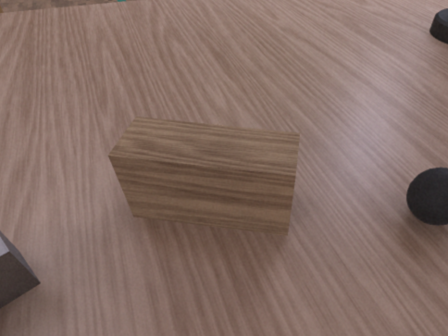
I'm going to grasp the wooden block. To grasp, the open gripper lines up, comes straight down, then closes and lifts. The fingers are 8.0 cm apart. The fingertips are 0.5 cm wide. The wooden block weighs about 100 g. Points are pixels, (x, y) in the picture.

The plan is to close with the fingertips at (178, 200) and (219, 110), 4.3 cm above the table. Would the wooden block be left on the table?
No
